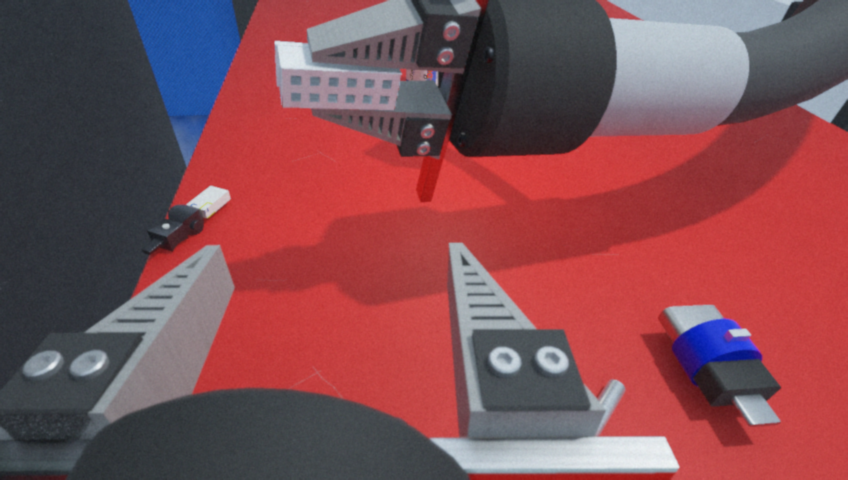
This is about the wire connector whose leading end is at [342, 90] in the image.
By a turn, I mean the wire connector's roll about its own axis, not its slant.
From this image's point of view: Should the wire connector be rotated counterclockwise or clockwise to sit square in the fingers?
Counterclockwise

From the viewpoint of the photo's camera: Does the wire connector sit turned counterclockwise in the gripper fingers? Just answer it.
No

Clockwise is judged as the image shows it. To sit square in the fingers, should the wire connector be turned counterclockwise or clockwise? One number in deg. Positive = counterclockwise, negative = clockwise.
+2
